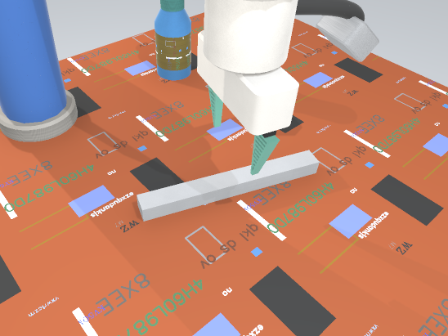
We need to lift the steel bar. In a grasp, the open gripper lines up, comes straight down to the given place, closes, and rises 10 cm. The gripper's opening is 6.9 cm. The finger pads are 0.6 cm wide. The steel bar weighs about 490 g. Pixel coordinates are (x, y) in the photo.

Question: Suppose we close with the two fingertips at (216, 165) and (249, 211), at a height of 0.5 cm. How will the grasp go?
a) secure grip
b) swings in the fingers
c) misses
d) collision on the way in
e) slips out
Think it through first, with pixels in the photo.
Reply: Way in: clear.
The fingers overlap it by 1.1 cm from their tips.
Width at the pads: 2.0 cm
Once gripped, the pads press on it head-on.
Weight: about 490 g
Center of mass: (231, 183), 0.1 cm horizontally from the middle of where it's gripped
The pads can hold that.
Answer: a
